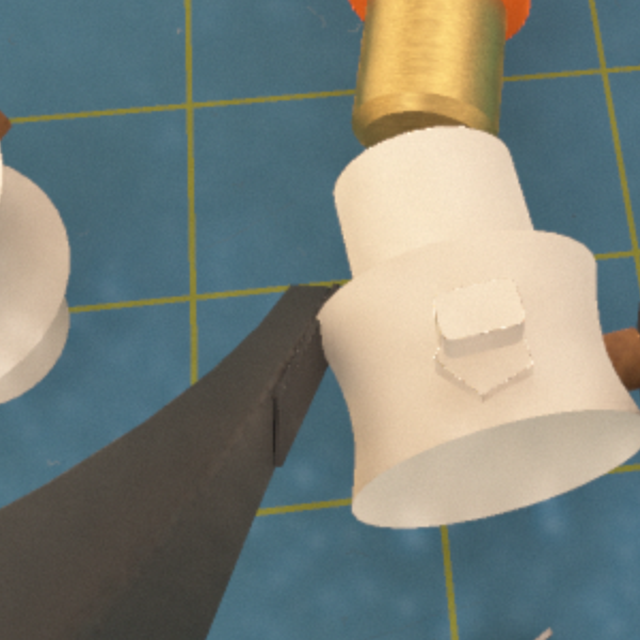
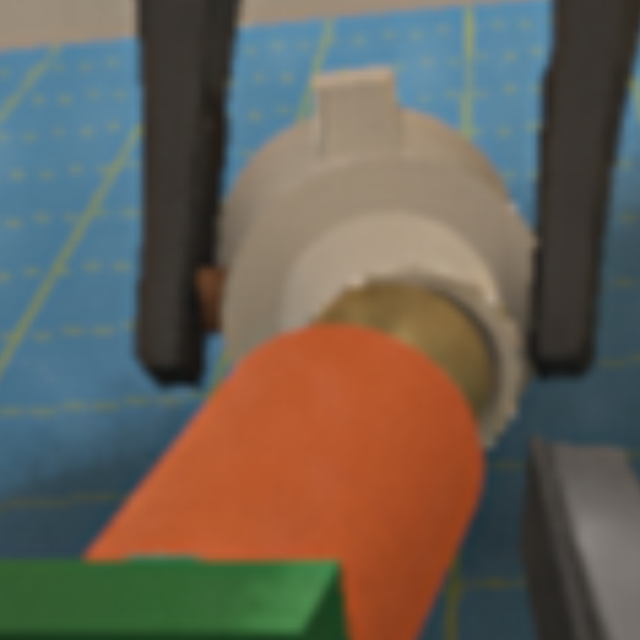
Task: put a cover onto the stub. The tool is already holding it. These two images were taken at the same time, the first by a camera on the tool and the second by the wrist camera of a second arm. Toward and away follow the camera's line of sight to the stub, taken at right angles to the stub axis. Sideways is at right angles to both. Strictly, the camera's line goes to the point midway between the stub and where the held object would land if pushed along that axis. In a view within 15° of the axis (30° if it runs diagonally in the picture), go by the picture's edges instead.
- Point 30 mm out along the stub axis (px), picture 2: (450, 281)

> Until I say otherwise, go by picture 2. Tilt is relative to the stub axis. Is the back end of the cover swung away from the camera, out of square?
Yes
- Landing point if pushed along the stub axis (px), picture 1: (425, 154)
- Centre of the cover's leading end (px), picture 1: (423, 179)
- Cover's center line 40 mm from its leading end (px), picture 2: (371, 266)
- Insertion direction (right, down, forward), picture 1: [0.04, -0.92, 0.38]

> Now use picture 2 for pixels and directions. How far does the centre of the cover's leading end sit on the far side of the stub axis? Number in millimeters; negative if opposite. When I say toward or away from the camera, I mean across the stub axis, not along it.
2
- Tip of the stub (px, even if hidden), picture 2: (398, 367)
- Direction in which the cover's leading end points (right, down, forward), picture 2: [0.10, 0.39, -0.91]
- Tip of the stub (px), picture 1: (423, 144)
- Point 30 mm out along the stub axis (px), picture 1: (404, 338)
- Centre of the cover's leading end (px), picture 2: (407, 377)

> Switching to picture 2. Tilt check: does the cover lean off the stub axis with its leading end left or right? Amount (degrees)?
Right, 16°

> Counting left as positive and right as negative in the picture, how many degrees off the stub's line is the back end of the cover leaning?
16°
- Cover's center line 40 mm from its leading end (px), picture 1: (493, 434)
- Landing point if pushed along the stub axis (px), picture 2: (399, 390)

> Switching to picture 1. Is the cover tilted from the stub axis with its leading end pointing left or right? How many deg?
Left, 18°

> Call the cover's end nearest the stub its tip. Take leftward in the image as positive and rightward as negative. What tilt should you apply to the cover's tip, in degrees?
-18°
